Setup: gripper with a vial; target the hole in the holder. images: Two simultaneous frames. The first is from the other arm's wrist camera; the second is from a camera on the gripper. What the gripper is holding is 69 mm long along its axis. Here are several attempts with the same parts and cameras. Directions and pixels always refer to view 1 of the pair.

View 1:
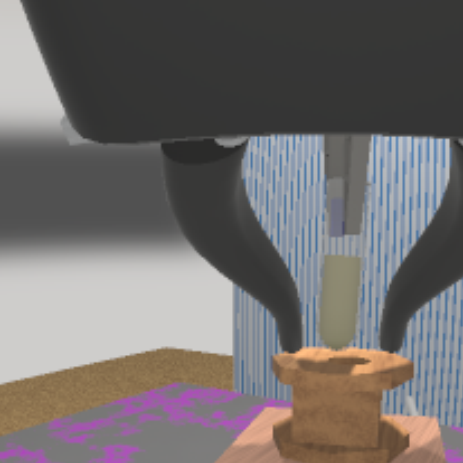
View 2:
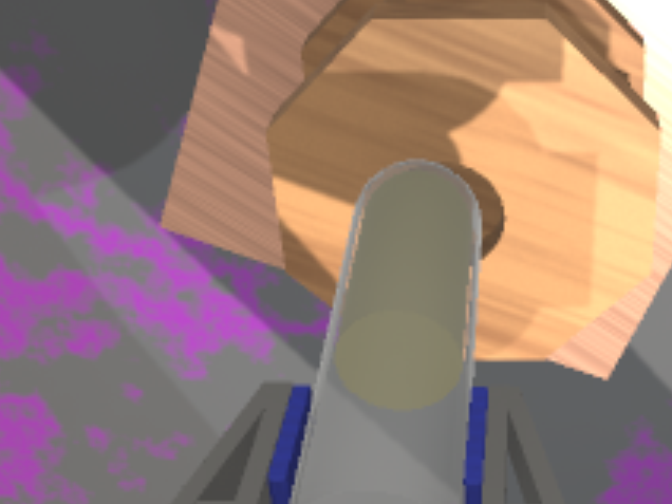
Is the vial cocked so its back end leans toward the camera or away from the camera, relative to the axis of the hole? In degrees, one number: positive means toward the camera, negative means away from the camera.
-1

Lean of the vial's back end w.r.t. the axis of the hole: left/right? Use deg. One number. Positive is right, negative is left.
3

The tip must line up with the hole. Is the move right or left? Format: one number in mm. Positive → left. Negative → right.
-6

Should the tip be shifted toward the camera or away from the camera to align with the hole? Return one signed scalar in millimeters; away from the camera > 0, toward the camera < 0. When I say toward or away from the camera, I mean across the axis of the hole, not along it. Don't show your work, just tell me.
4

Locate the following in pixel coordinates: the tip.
(335, 350)

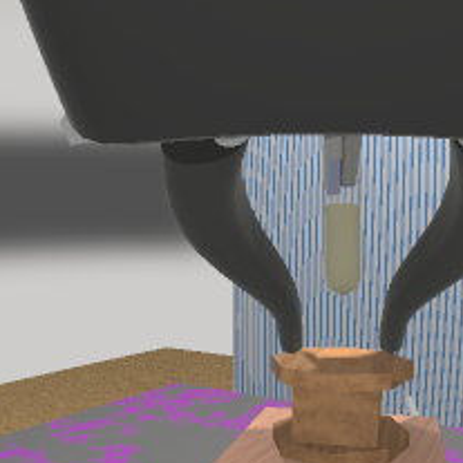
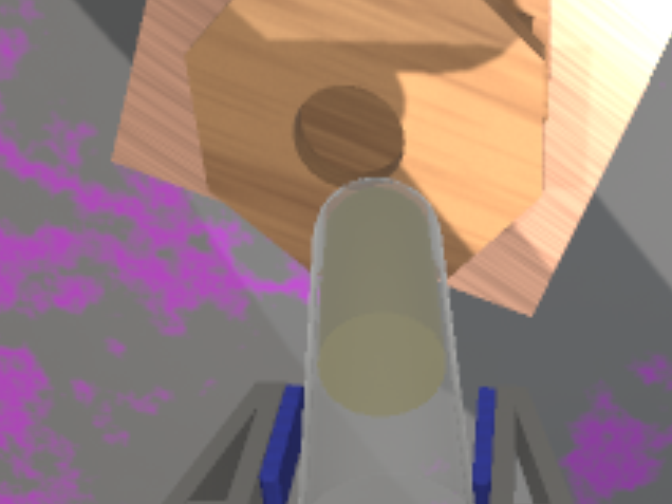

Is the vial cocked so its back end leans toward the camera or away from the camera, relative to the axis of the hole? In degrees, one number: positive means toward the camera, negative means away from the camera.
-9

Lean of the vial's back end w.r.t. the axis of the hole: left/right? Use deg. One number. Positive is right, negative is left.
-2

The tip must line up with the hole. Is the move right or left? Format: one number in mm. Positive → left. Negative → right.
-3

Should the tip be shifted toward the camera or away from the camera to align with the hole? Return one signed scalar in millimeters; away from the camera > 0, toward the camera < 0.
-8

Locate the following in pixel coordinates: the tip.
(343, 295)

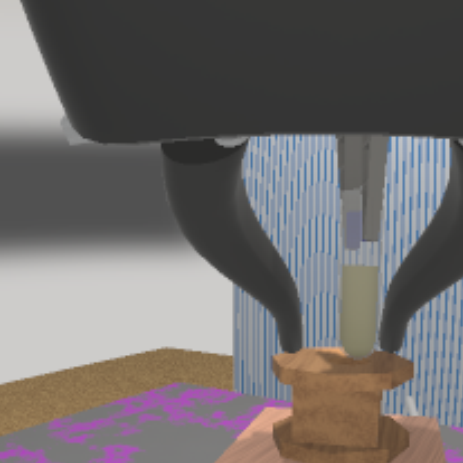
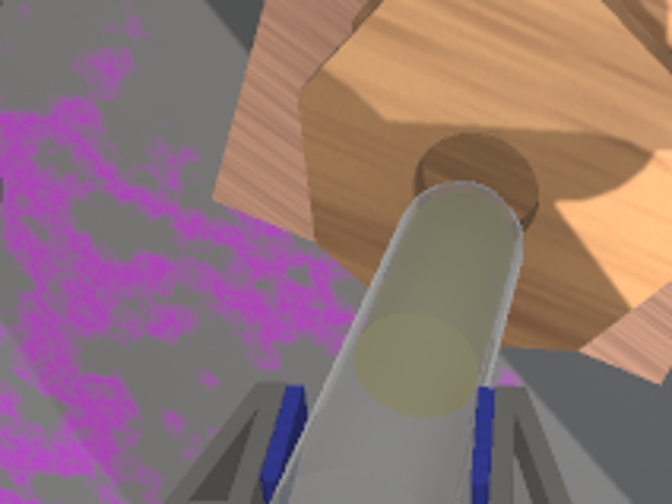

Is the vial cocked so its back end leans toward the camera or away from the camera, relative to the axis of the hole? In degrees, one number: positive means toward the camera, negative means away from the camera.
0

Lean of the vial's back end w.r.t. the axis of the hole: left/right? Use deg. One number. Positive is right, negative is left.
0

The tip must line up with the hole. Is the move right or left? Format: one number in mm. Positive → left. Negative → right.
3

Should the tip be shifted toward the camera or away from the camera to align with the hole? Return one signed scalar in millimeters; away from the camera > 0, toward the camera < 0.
0

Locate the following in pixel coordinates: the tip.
(357, 358)

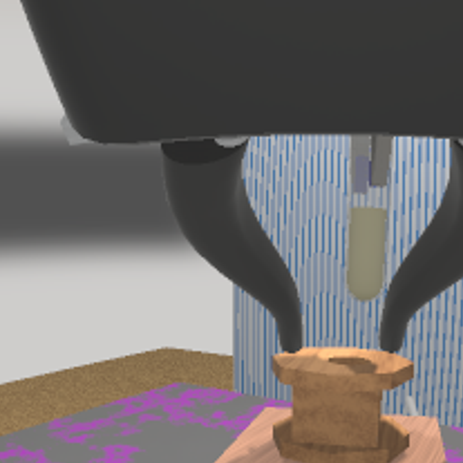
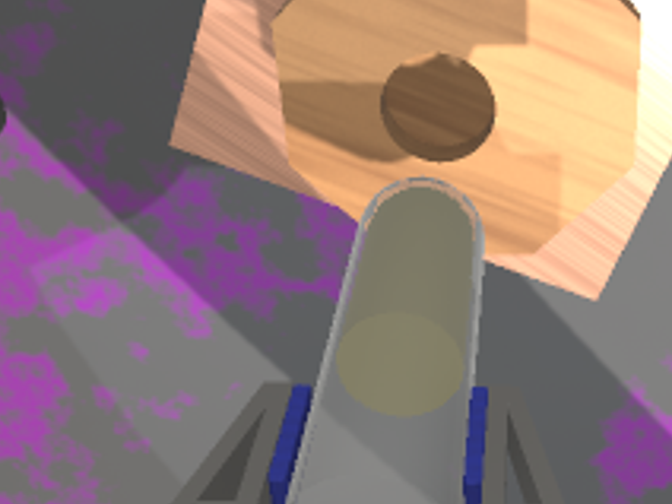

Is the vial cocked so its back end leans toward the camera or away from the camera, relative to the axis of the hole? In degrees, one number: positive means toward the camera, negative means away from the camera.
0

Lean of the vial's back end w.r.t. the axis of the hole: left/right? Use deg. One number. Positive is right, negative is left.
1

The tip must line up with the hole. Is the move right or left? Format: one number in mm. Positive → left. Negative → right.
5

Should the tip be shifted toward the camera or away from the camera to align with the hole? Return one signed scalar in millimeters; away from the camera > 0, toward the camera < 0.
-2

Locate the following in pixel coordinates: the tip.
(363, 302)

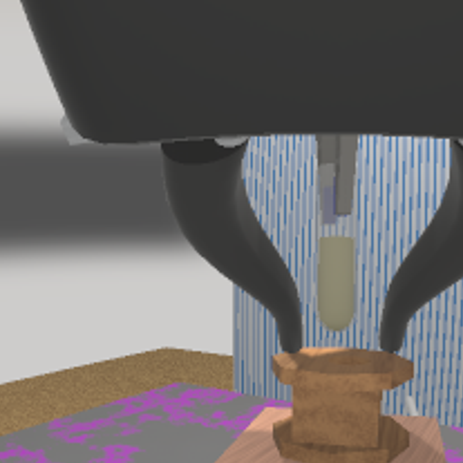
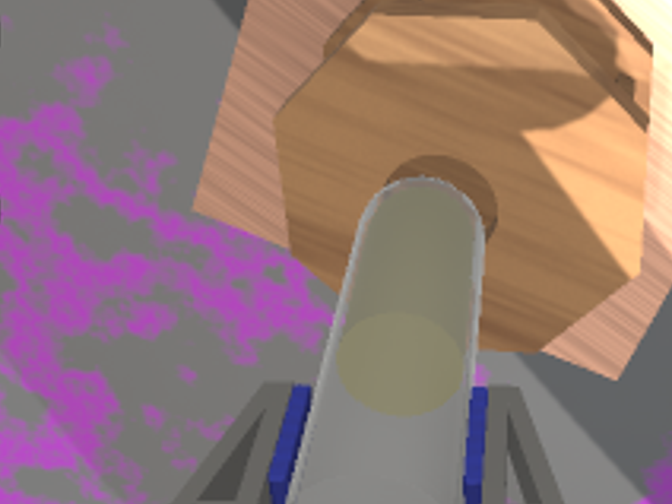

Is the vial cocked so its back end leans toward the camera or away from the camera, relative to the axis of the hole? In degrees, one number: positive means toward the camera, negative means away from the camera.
-5

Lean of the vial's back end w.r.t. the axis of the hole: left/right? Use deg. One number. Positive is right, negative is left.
-1

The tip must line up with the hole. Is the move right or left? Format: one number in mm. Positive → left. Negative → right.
-6

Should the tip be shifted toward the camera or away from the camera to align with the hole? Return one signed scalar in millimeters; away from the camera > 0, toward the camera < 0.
1

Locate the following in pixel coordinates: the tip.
(336, 332)
